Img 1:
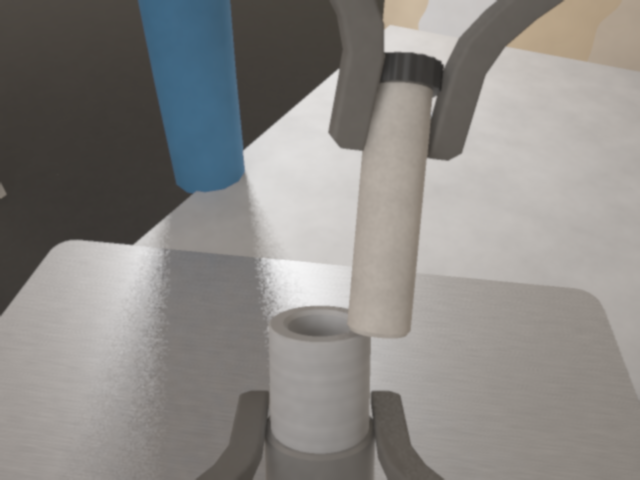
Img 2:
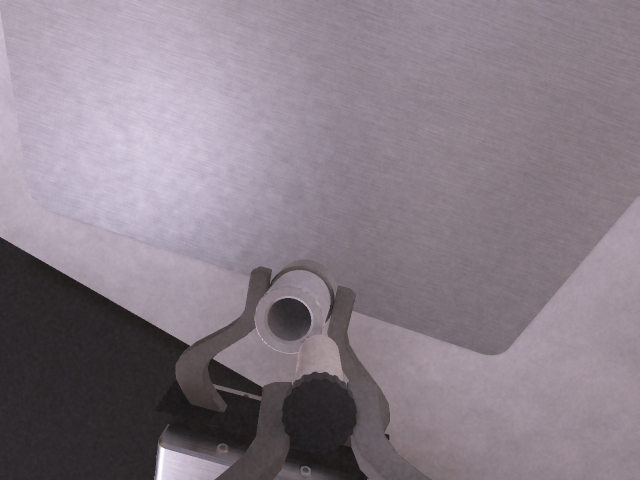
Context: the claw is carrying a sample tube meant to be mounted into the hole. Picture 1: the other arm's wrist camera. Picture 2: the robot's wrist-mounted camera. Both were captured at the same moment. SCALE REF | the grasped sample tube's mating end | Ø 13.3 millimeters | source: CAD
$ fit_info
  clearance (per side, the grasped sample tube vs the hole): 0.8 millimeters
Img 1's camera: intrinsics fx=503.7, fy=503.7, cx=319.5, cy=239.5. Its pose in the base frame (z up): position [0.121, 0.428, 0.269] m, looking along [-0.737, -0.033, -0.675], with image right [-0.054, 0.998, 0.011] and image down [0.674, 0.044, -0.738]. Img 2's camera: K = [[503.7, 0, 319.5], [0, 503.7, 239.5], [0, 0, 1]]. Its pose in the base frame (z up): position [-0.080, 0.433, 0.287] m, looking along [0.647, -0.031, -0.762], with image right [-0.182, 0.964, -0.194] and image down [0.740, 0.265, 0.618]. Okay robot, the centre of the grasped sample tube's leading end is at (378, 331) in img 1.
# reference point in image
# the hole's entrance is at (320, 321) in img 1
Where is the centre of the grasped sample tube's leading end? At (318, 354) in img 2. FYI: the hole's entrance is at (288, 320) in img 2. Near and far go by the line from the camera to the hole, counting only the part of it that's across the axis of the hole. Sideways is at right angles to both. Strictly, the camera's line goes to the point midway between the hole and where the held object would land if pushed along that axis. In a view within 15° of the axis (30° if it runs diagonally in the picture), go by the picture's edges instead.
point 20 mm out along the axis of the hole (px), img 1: (320, 235)
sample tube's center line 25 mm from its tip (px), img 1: (389, 212)
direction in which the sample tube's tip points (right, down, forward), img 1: [-0.08, 1.00, 0.06]
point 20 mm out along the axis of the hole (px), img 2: (276, 341)
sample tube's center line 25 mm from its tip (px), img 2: (319, 376)
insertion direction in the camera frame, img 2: [0.11, -0.15, 0.98]
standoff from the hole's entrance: 1.2 mm
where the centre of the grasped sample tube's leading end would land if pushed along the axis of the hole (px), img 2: (319, 352)
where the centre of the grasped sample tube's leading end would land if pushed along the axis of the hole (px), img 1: (378, 336)
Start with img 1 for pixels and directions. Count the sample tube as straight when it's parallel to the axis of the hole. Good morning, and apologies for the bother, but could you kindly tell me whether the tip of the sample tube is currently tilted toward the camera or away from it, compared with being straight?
Toward
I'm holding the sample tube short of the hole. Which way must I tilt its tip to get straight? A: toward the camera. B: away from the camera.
B
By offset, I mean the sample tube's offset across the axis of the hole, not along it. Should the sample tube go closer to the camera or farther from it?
Farther
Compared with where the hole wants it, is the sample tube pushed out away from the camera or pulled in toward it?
Pulled in
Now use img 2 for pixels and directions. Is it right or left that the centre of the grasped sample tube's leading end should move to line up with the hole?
left
